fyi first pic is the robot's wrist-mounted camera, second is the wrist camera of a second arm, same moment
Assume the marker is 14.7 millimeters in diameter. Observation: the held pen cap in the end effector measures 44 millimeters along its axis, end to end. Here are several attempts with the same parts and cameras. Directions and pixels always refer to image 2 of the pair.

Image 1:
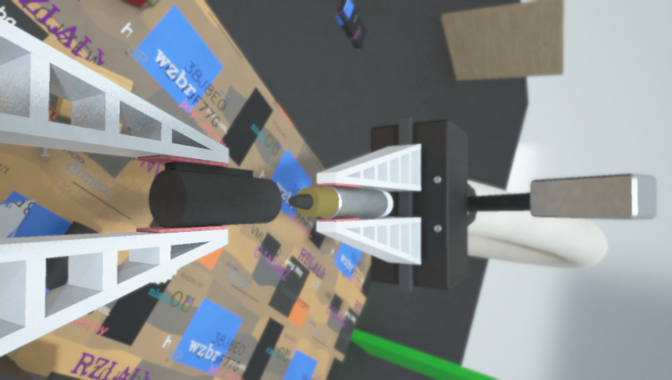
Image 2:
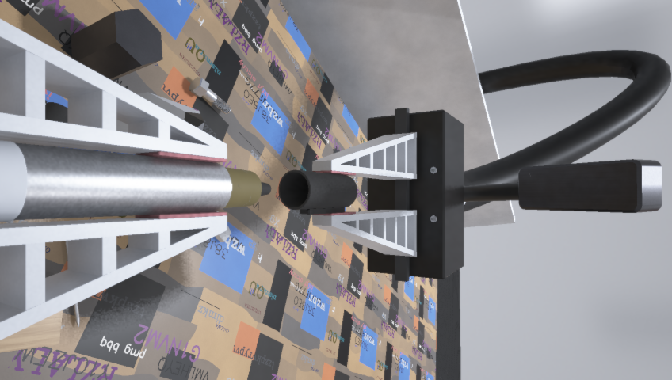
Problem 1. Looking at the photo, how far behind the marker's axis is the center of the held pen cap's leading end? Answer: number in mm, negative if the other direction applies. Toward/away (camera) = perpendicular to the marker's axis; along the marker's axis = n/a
0.0

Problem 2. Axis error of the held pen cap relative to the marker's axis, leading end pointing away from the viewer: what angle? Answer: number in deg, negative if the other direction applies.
0

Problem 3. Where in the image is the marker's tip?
(266, 189)

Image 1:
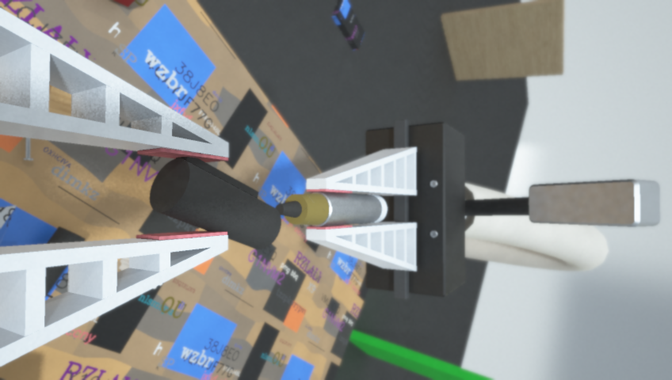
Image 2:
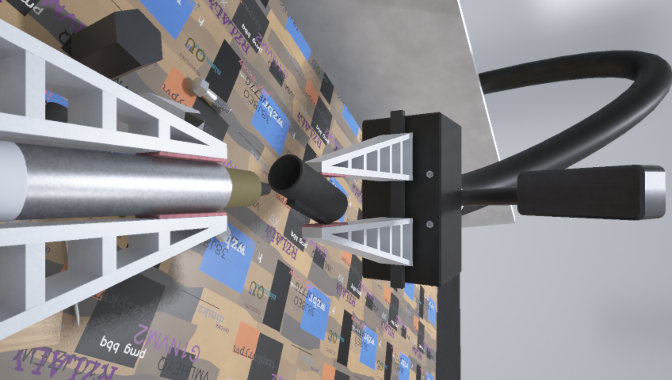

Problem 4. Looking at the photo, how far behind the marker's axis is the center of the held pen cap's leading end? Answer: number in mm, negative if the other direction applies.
-0.3

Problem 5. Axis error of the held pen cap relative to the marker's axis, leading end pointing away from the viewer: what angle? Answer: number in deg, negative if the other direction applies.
0

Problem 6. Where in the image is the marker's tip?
(266, 189)
